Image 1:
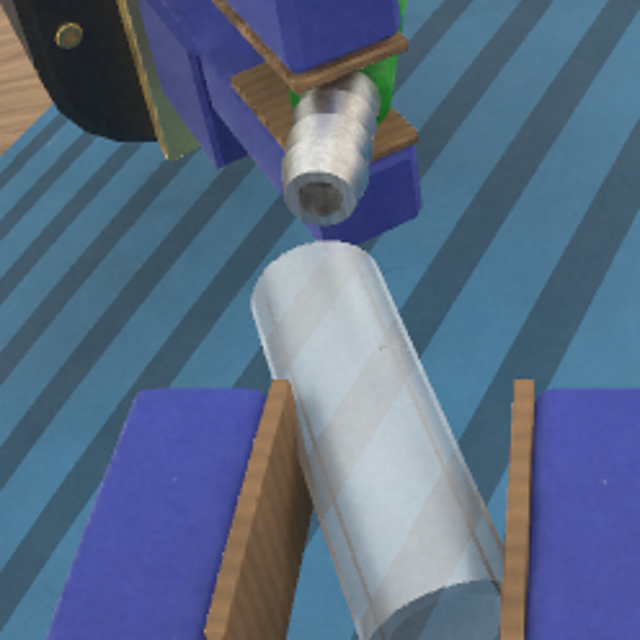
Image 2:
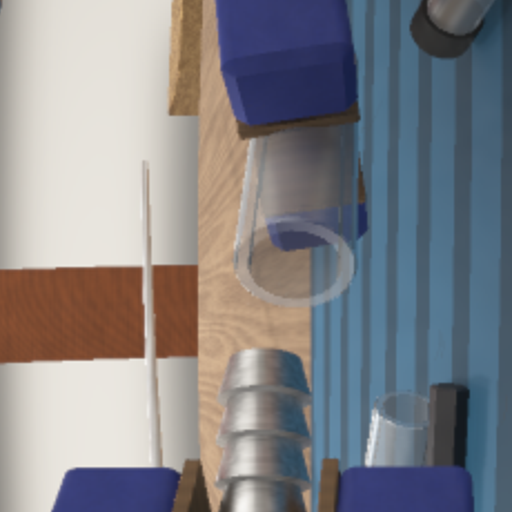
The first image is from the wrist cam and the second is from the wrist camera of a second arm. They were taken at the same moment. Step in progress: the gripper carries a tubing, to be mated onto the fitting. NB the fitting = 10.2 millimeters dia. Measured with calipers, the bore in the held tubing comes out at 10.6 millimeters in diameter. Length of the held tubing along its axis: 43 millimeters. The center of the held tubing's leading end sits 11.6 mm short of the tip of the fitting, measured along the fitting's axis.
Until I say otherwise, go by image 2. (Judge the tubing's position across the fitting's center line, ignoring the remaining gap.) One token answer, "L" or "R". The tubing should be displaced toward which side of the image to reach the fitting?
L
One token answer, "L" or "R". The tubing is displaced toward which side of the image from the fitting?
R
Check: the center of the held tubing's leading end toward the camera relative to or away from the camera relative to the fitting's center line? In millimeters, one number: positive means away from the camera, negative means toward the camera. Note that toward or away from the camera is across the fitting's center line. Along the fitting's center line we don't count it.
0
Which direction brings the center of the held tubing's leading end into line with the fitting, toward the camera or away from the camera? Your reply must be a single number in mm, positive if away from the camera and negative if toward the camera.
0
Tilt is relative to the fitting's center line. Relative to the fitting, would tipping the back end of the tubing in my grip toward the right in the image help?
No
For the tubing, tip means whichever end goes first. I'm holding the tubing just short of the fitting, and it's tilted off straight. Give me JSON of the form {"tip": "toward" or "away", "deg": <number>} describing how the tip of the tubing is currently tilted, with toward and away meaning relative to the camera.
{"tip": "toward", "deg": 21}
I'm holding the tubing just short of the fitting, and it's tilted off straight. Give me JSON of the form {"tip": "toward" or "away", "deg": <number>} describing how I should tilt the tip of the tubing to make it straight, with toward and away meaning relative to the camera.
{"tip": "away", "deg": 21}
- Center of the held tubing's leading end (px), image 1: (316, 292)
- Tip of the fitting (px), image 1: (319, 199)
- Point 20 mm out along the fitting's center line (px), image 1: (295, 332)
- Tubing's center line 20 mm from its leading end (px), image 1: (368, 430)
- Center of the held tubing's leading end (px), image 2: (294, 266)
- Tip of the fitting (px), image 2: (265, 361)
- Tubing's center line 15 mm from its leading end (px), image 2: (300, 184)
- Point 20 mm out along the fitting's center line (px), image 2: (270, 200)
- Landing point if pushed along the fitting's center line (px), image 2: (292, 362)
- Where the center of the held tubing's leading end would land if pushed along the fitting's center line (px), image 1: (328, 218)
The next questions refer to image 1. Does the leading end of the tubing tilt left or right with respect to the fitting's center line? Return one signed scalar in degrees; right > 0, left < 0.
-20
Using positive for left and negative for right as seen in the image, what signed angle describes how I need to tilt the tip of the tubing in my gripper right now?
-20°
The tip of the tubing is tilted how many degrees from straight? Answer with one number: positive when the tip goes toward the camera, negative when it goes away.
-7°
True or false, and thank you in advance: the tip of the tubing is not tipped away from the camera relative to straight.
False
